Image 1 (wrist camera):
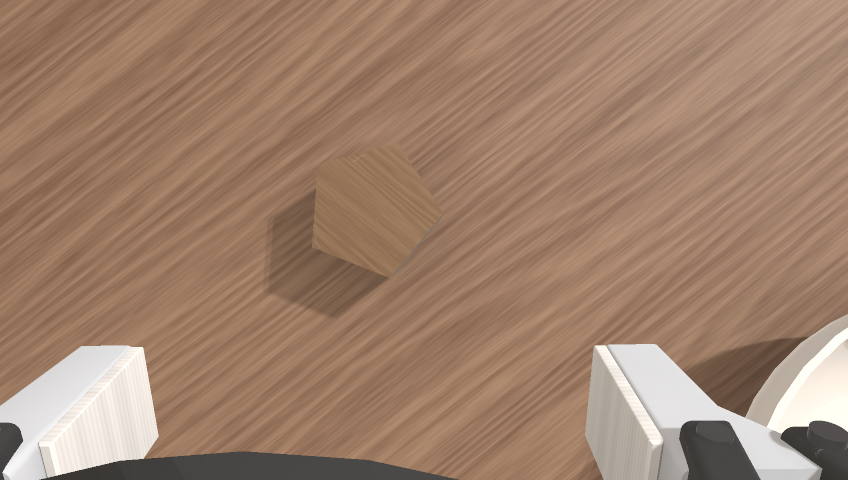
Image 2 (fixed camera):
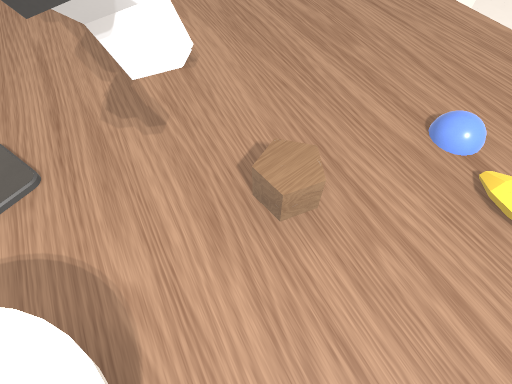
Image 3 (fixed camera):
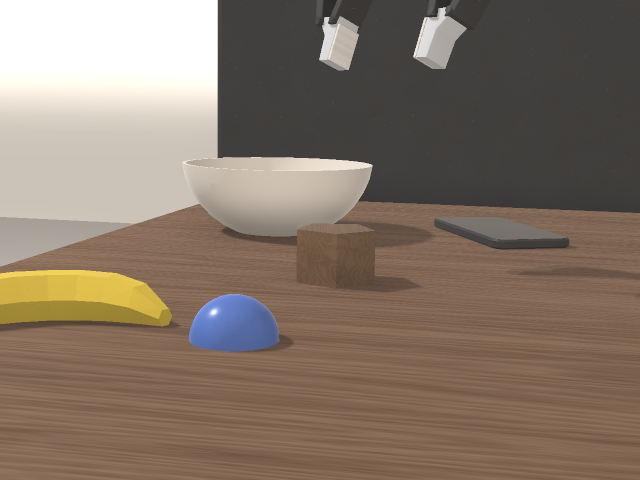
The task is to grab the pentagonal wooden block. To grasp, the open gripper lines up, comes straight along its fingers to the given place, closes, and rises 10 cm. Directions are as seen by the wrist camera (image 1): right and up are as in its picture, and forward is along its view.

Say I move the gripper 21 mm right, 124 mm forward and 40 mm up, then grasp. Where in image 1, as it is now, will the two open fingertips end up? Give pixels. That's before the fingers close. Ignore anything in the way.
(348, 211) and (551, 211)

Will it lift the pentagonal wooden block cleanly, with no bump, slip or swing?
No

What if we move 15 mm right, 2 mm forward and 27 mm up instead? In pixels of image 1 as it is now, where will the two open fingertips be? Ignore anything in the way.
(235, 247) and (663, 245)

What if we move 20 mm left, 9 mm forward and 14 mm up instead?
(73, 310) and (477, 309)
